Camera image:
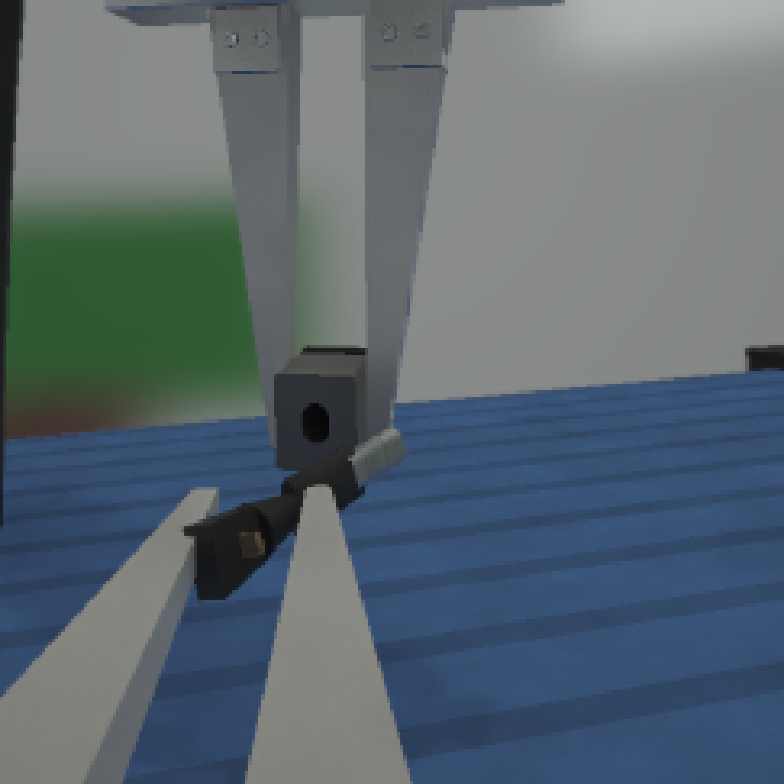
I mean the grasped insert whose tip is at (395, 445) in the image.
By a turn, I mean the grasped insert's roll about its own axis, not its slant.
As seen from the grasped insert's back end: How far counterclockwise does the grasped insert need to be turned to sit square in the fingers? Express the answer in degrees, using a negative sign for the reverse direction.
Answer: -16
